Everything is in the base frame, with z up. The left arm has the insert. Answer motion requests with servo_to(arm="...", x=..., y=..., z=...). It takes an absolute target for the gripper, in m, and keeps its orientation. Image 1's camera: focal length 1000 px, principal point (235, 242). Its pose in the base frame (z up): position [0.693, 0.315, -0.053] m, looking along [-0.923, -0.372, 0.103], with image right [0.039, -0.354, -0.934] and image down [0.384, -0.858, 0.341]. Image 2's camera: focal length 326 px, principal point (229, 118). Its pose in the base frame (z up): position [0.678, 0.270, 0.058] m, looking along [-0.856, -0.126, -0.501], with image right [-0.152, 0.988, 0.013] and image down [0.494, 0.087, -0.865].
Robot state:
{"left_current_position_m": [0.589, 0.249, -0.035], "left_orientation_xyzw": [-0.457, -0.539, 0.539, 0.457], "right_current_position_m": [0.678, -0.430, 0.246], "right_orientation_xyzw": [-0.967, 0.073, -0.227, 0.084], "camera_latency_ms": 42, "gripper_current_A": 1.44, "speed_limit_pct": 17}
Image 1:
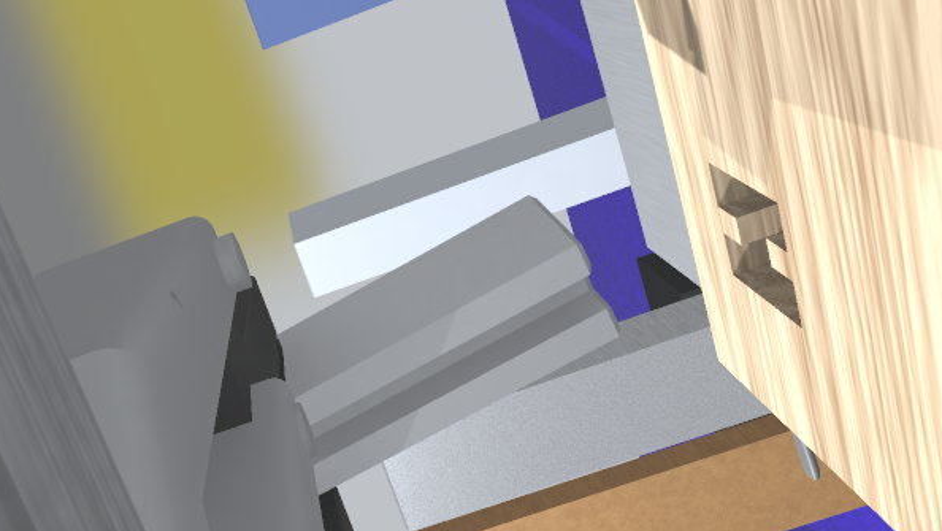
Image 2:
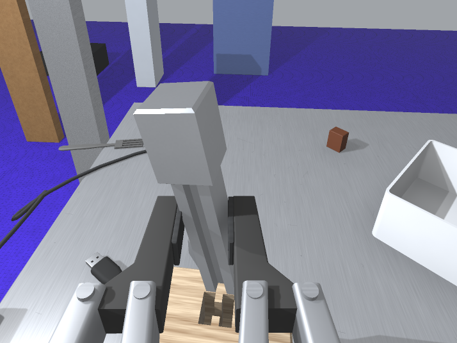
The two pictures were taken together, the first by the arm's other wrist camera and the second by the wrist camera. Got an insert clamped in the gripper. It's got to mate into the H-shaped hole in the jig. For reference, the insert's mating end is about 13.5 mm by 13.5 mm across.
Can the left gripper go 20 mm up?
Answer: servo_to(arm="left", x=0.589, y=0.249, z=-0.015)
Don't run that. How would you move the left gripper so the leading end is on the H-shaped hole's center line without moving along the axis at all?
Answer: servo_to(arm="left", x=0.592, y=0.246, z=-0.035)
